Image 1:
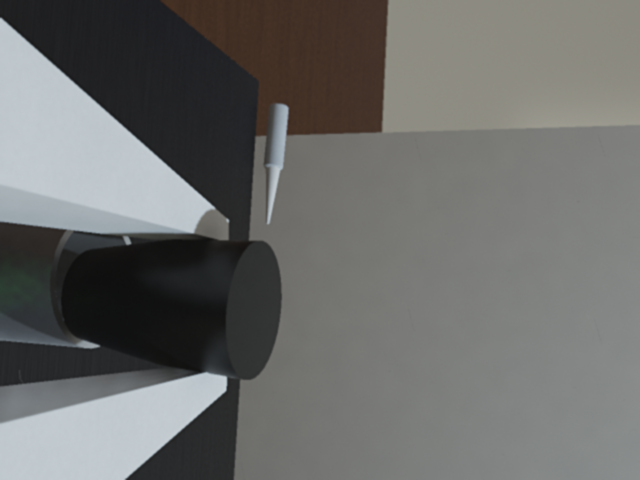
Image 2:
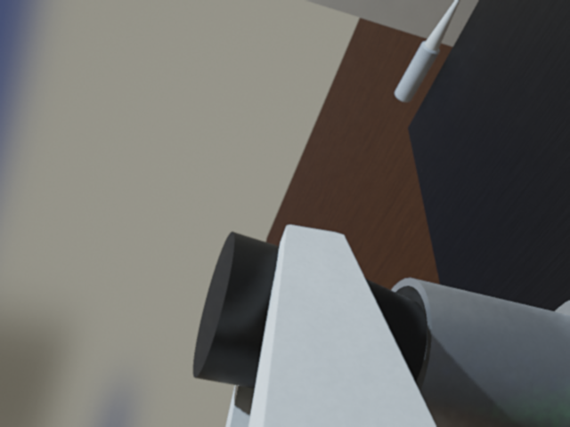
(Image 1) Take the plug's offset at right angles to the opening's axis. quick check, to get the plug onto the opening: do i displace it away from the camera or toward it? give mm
away from the camera, 2 mm
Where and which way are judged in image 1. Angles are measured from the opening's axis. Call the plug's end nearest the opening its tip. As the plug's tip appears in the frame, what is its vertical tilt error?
Tip tilted up
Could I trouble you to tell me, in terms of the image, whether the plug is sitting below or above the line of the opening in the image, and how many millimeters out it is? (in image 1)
Below, 3 mm
